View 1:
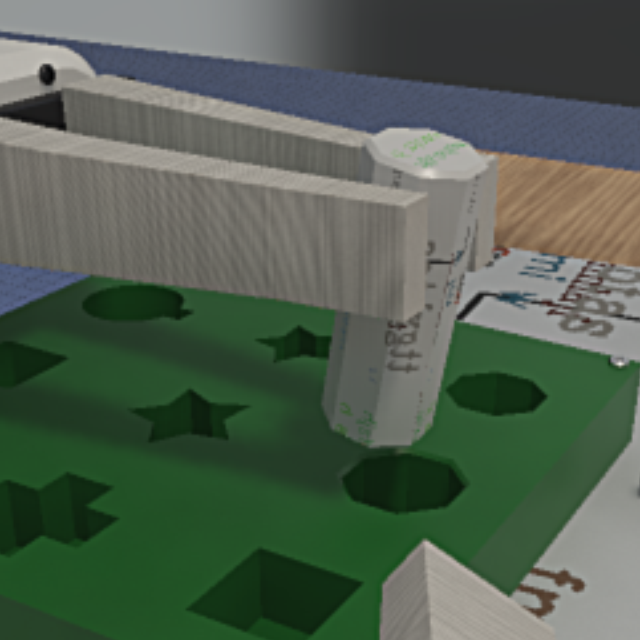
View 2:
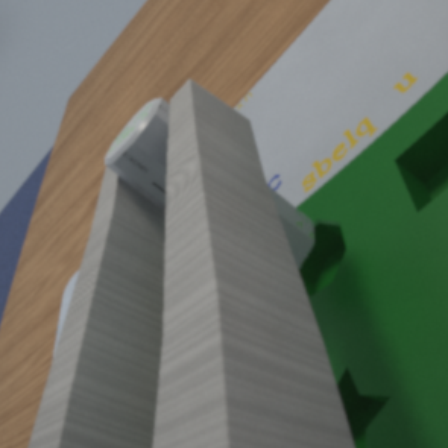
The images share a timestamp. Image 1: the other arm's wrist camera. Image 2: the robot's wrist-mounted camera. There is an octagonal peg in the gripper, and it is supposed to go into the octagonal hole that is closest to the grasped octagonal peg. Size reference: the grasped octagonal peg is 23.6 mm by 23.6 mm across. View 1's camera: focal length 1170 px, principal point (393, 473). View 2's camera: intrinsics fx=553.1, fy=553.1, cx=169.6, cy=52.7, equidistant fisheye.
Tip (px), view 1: (375, 420)
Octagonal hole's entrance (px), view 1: (403, 479)
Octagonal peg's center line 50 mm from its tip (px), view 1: (413, 216)
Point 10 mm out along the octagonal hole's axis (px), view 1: (404, 441)
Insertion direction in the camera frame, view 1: [-0.03, 0.87, 0.49]
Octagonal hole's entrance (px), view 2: (311, 258)
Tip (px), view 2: (288, 253)
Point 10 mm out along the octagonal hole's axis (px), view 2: (291, 247)
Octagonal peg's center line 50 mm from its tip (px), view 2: (168, 160)
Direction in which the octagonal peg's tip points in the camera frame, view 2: [0.76, 0.64, 0.11]
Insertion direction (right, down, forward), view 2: [0.79, 0.56, 0.26]
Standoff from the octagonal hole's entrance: 14.5 mm
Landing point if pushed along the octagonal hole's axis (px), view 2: (318, 270)
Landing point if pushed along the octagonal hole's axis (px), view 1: (374, 475)
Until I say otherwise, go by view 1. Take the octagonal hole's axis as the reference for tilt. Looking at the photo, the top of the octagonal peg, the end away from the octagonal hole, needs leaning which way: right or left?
left
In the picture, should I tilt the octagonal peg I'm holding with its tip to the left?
No
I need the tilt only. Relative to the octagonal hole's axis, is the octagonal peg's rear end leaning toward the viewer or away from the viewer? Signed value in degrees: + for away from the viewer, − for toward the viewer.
-6
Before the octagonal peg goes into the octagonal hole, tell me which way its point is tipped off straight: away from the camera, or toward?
Away
